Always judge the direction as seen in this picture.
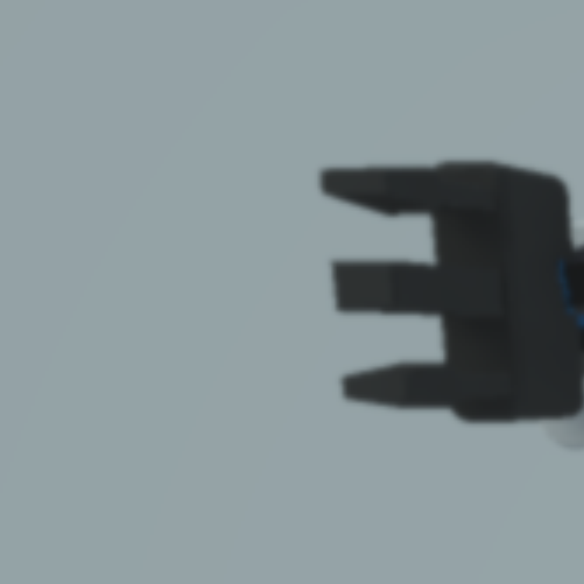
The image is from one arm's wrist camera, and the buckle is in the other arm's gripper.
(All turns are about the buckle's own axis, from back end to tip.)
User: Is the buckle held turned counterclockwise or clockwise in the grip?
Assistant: clockwise

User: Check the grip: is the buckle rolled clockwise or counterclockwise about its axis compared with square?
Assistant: clockwise

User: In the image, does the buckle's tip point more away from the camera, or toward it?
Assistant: toward
